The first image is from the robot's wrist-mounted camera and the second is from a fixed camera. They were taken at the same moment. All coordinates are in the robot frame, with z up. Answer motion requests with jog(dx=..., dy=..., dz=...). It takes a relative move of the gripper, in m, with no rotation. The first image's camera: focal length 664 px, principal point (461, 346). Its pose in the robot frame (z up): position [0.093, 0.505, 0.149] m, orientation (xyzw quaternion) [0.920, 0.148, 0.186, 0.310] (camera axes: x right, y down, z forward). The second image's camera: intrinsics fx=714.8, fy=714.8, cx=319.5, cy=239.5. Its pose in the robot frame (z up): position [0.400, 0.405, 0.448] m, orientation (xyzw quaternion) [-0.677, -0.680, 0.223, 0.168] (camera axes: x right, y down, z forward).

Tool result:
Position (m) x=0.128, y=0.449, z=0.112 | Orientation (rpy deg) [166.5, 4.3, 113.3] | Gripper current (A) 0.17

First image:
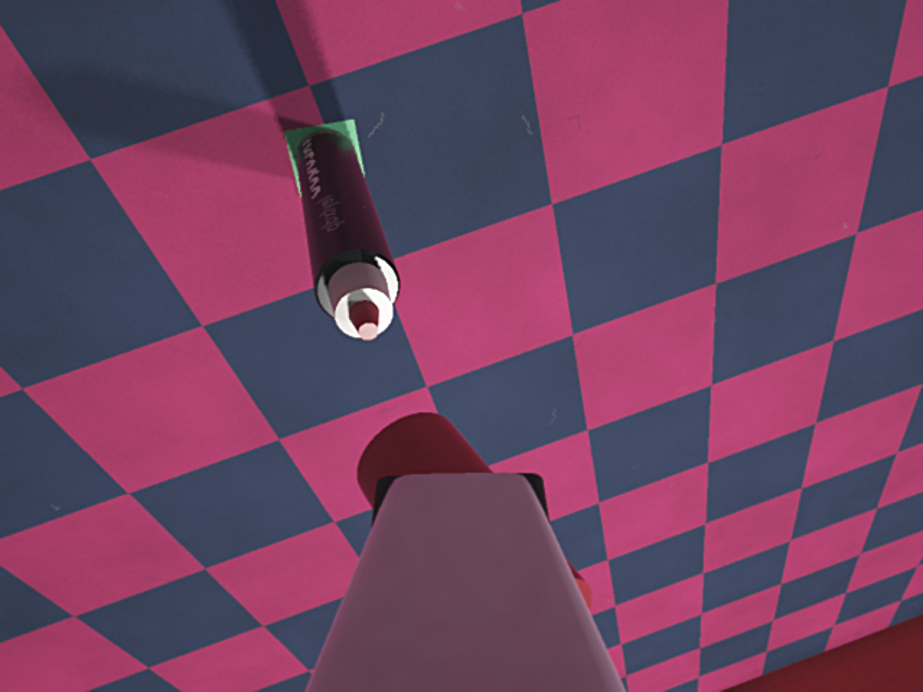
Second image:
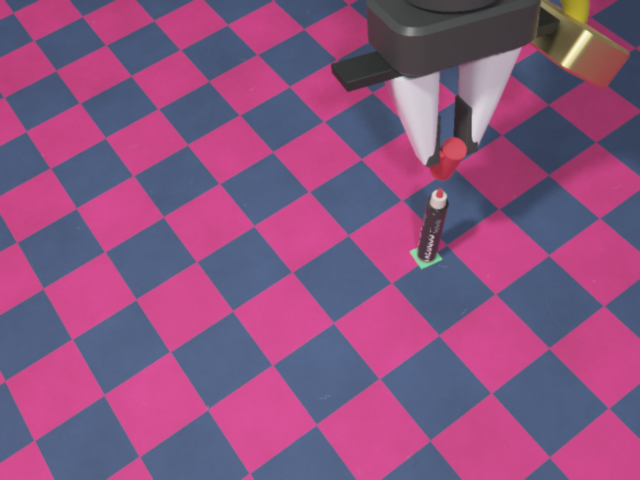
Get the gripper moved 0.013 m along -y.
jog(dx=0.000, dy=-0.013, dz=0.000)
